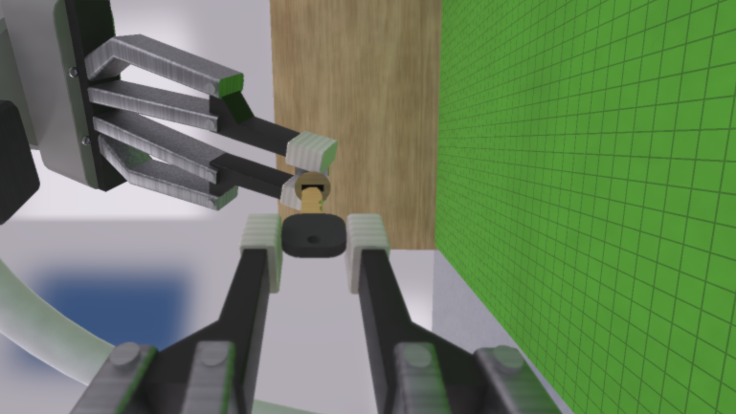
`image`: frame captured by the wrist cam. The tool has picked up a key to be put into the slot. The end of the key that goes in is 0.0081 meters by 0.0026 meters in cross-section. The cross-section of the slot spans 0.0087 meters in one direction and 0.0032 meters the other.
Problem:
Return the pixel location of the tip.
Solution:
(313, 190)
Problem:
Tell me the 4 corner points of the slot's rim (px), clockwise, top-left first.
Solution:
(301, 184), (323, 184), (323, 191), (301, 191)
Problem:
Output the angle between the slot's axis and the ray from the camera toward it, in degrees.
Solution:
26°
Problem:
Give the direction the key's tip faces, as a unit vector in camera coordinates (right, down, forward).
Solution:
[0.01, -0.47, 0.88]
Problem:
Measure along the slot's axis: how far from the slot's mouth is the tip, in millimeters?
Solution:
7 mm
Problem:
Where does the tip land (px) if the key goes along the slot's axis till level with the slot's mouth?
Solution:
(312, 182)
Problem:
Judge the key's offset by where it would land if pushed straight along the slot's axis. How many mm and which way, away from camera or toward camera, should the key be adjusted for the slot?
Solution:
2 mm away from the camera.
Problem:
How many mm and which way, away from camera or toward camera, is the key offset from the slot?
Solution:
2 mm toward the camera.
